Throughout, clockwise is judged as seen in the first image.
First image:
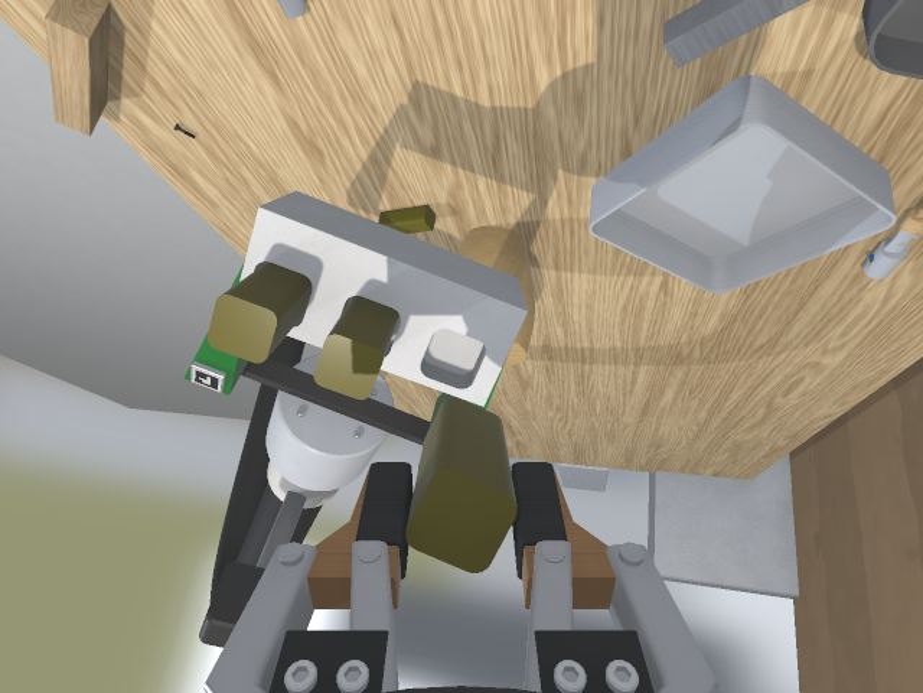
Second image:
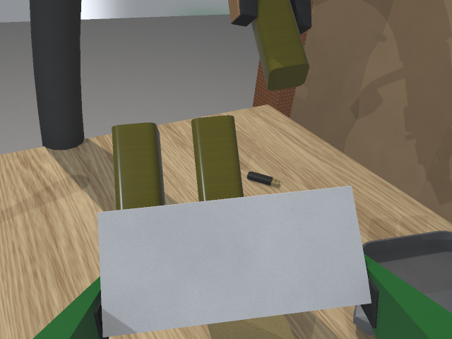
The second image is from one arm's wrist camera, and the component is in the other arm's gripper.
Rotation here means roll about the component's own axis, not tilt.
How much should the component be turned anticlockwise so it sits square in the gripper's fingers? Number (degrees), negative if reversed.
+25
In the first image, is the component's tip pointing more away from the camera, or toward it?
away
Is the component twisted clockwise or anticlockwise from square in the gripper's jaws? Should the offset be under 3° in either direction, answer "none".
clockwise
